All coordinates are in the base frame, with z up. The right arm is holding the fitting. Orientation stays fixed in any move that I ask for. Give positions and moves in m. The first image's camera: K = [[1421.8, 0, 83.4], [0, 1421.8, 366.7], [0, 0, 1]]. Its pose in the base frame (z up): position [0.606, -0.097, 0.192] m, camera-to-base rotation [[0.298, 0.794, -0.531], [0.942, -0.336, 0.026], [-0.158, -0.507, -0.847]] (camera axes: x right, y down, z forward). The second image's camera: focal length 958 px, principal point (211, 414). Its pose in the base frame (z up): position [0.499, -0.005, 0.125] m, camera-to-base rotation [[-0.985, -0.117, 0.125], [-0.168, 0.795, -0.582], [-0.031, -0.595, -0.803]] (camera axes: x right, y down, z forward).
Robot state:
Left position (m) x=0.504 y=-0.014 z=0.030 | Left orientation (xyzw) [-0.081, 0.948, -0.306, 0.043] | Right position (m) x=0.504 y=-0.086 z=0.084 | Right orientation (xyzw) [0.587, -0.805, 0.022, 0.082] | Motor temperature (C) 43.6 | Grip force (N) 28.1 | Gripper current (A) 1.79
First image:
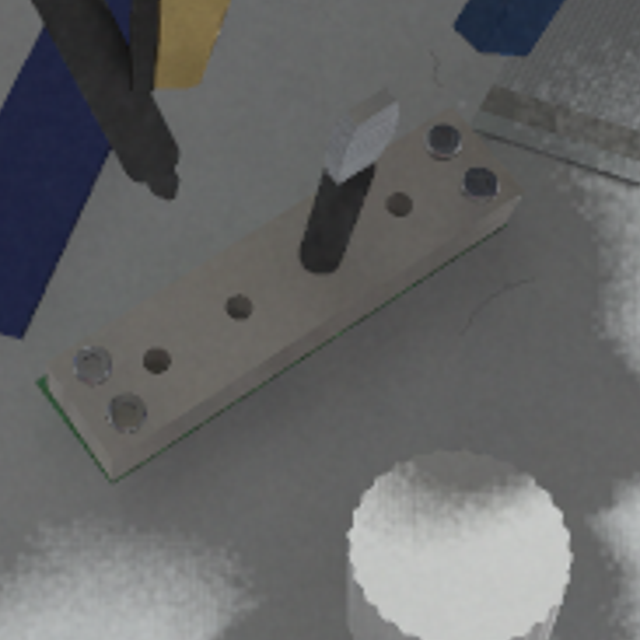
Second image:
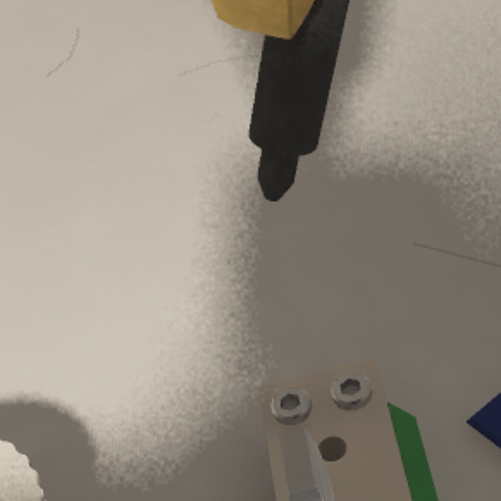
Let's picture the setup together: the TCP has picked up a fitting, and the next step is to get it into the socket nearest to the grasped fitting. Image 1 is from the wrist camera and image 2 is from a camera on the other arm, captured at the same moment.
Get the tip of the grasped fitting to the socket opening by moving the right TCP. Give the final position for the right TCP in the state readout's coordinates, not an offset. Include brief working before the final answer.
Now at x=0.504 y=-0.086 z=0.084
Move by x=-0.009 y=-0.004 z=-0.048
x: 0.504 - 0.009 = 0.495
y: -0.086 - 0.004 = -0.090
z: 0.084 - 0.048 = 0.036
Final answer: x=0.495 y=-0.090 z=0.036

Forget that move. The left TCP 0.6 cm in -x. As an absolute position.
x=0.498 y=-0.014 z=0.030
